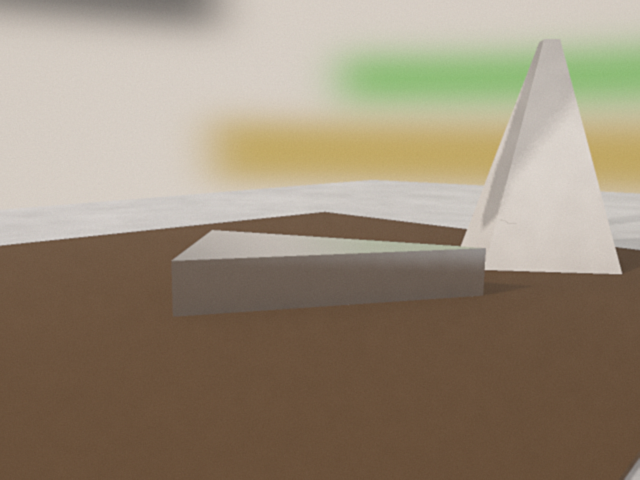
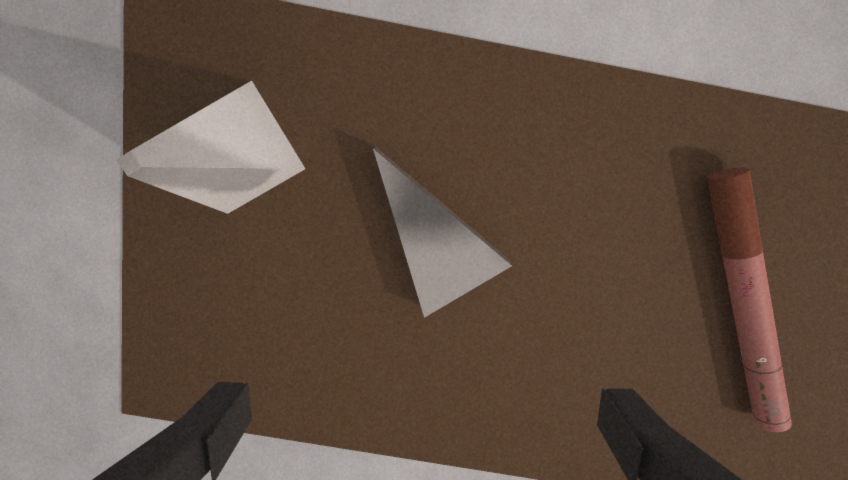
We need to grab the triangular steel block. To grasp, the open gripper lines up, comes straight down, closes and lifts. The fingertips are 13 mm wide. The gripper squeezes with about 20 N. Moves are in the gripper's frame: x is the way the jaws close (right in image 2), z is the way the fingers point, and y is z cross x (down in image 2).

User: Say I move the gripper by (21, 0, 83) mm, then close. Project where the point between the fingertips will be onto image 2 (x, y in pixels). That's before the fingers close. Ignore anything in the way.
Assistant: (468, 297)

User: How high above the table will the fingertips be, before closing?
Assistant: 16 mm

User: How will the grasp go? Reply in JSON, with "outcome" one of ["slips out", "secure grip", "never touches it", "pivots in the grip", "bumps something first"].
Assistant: {"outcome": "never touches it"}

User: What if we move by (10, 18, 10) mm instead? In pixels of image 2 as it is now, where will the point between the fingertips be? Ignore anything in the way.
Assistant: (454, 433)

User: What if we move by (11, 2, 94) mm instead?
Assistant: (447, 293)

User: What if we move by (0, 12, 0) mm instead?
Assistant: (423, 438)

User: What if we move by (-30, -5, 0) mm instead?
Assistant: (322, 388)

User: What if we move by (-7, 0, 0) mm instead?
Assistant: (400, 402)

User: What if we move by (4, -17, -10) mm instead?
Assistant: (438, 369)

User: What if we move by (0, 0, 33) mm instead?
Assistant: (425, 349)

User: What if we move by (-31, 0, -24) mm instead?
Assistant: (297, 463)
